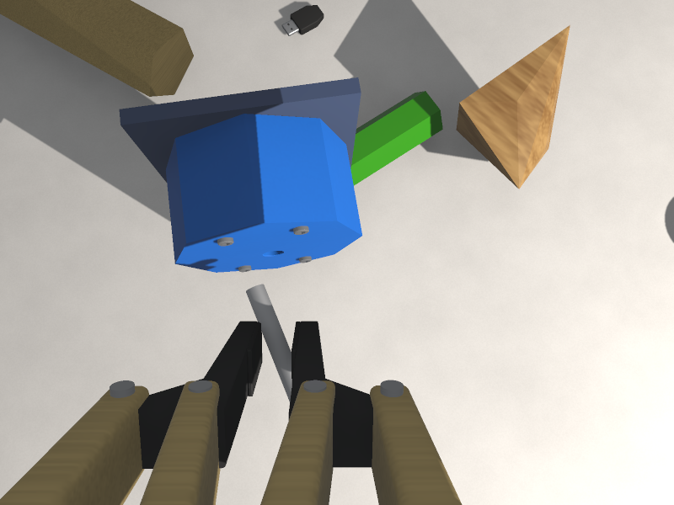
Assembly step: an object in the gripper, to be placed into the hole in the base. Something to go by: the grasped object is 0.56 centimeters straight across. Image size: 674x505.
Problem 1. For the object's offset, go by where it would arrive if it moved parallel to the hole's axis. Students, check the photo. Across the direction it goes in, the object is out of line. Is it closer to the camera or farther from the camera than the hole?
Closer
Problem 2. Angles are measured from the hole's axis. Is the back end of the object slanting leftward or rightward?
It slants rightward.
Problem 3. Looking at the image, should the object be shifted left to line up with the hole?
No
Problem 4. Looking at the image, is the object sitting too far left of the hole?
Yes
